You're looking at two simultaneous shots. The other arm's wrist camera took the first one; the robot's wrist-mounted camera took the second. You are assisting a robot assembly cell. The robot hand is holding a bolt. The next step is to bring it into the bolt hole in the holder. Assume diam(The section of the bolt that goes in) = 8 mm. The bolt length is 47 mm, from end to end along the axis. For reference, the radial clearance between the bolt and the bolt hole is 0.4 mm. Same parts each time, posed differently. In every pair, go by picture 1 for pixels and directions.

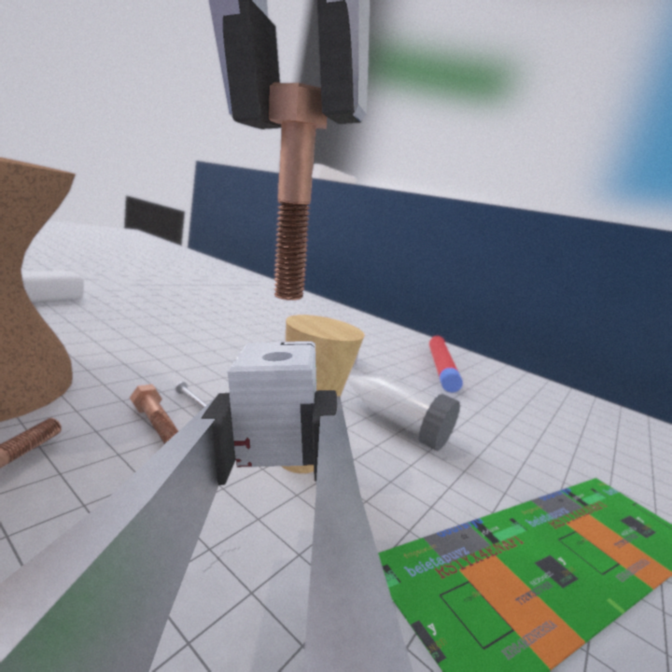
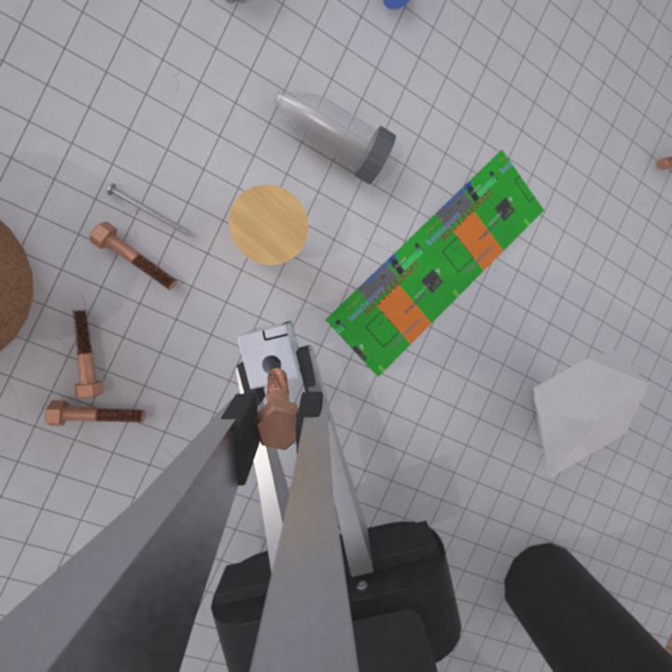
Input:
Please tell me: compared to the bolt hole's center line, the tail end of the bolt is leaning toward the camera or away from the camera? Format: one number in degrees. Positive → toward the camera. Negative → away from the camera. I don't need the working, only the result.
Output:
8
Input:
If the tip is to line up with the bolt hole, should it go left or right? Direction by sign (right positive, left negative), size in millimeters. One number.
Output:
-4

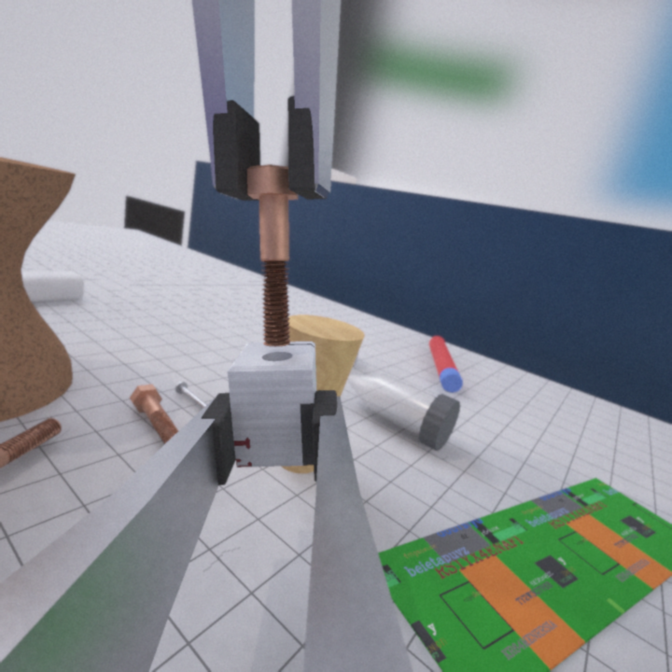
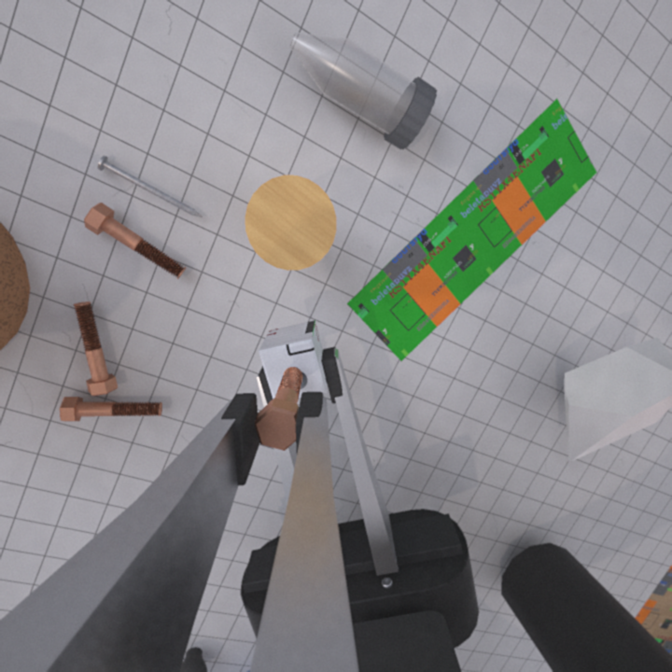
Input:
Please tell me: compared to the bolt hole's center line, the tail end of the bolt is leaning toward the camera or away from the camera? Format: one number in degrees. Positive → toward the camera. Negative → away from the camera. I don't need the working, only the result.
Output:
-4
